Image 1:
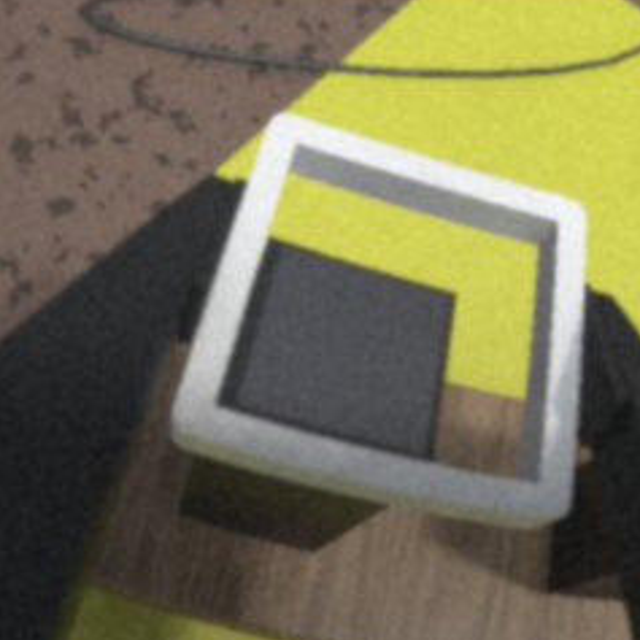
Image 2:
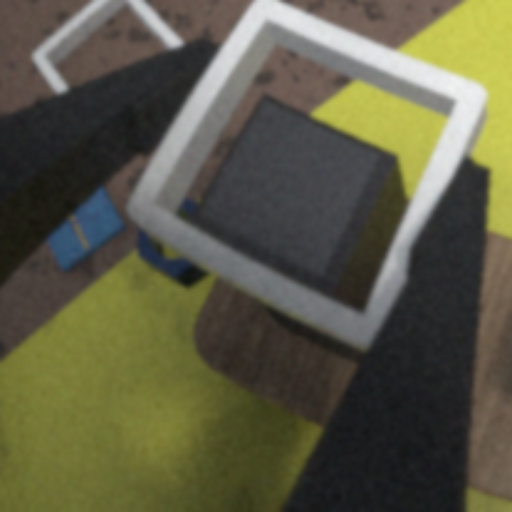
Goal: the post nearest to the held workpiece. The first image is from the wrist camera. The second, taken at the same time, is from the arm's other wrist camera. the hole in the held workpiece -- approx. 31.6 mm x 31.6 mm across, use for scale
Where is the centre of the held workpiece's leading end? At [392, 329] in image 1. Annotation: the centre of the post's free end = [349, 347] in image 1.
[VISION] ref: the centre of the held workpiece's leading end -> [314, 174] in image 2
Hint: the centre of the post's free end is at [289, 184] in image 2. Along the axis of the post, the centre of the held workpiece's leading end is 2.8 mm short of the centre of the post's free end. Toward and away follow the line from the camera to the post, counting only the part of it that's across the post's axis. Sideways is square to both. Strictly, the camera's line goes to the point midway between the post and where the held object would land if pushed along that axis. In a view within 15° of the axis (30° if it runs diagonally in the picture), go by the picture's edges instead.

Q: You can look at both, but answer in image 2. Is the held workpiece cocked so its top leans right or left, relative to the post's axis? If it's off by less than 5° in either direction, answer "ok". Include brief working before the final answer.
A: Bottom at [314, 174]
10 mm back along its center line: [297, 140]
If it were straight, that would be at [300, 139]
The difference has a component of 3.1 px left
At about 7.58 px/mm, that's 3.1 / 7.58 = 0.4 mm
Its top leans asin(0.4 / 10) = 2° that way, so its bottom points right
Answer: ok
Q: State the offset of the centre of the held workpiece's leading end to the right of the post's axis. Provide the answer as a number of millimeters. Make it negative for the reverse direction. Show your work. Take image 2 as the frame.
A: Bottom at [314, 174], post at [289, 184]
Gap along the axis ≈ 2.8 mm
Pushed straight on, it lands at [317, 182]
Its miss has a component of 26.5 px right
Scale that way ≈ 6.79 px/mm
Offset = 26.5 / 6.79 = 3.9 mm
Answer: +3.9
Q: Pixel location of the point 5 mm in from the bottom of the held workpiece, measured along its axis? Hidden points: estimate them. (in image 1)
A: [405, 312]
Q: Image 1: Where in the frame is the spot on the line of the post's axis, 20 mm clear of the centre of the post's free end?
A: [406, 262]
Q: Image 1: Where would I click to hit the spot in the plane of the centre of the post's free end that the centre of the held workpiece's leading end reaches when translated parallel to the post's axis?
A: [384, 339]
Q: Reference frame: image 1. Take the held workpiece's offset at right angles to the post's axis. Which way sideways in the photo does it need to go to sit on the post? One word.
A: left
